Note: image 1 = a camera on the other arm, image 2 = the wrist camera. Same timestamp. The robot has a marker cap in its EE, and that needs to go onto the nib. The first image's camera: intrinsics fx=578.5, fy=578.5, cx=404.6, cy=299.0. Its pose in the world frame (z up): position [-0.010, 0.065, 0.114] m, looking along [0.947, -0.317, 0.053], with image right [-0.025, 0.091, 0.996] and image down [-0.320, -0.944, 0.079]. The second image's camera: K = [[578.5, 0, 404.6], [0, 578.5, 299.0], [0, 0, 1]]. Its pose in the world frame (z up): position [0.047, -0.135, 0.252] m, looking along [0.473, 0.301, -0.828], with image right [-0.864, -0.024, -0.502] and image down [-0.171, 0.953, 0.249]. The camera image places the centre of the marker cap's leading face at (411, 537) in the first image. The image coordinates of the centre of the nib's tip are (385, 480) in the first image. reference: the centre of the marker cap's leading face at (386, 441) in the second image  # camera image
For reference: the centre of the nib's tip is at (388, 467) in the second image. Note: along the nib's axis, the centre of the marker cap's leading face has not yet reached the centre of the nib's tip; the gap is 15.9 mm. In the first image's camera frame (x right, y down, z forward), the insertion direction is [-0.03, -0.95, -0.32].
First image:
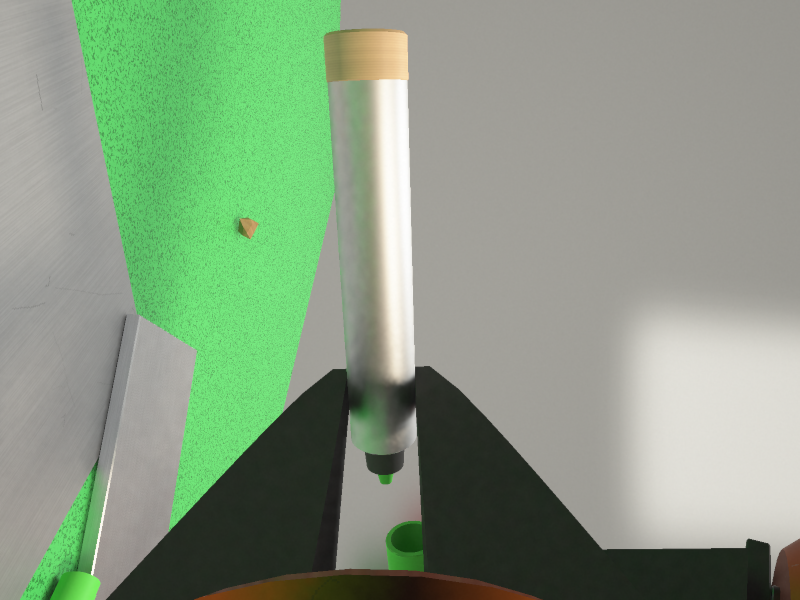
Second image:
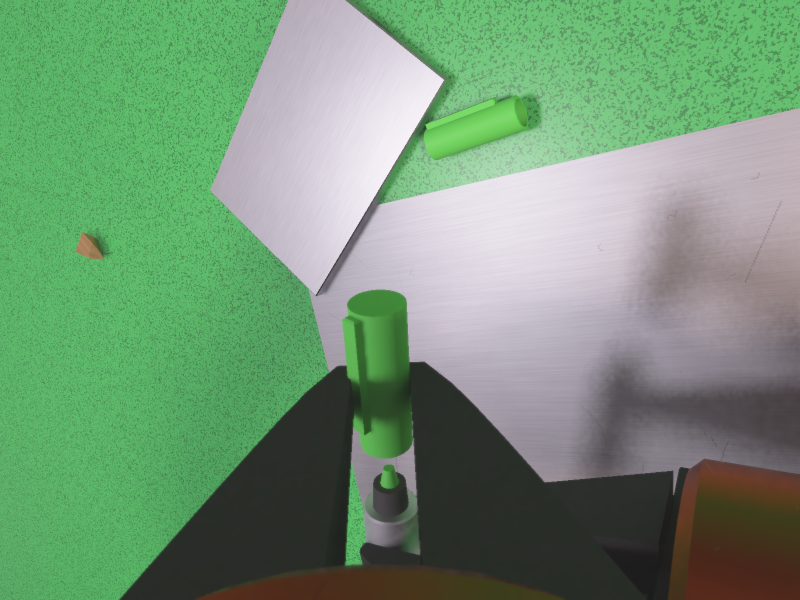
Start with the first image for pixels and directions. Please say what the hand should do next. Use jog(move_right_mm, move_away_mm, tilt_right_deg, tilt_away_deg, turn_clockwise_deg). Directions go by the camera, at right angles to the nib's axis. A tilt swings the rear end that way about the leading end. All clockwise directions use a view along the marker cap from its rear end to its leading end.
jog(-6.6, 4.4, -3, 1, 0)
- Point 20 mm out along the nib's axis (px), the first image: (388, 539)
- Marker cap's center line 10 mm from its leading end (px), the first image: (414, 566)
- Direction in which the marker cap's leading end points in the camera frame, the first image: [-0.08, -0.95, -0.30]
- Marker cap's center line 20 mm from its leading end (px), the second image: (382, 382)
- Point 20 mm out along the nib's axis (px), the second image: (385, 412)
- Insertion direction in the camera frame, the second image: [0.04, 0.92, 0.40]
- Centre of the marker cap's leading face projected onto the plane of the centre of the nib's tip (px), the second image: (389, 485)
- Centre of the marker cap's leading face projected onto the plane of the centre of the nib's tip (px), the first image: (410, 489)
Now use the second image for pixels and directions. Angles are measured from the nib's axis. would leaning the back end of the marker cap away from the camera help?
yes
